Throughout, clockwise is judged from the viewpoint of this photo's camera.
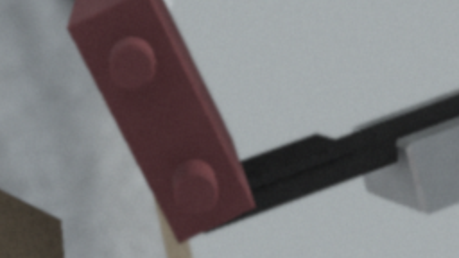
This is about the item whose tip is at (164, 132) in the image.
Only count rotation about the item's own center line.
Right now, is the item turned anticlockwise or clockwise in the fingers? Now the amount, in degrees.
Anticlockwise, 10°

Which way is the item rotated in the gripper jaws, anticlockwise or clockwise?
Anticlockwise
